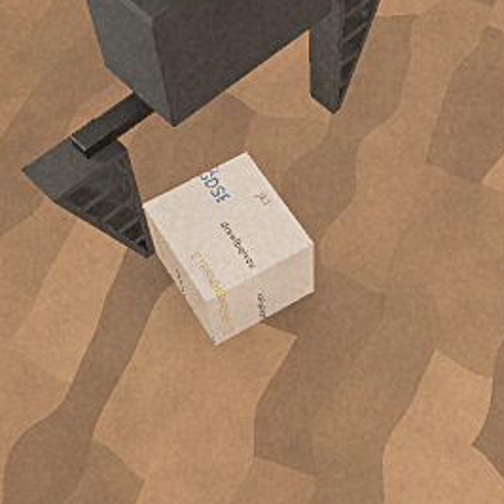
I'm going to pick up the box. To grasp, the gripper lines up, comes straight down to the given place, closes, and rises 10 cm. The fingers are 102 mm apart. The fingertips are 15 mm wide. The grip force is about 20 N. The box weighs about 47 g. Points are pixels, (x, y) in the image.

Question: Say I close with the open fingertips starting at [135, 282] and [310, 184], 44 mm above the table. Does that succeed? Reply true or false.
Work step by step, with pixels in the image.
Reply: Way in: clear.
The fingers overlap it by 4 mm from their tips.
Width at the pads: 60 mm
Once gripped, the pads press on it head-on.
Weight: about 47 g
Center of mass: [230, 249], 1 mm horizontally from the middle of where it's gripped
The pads can hold that.
Answer: true
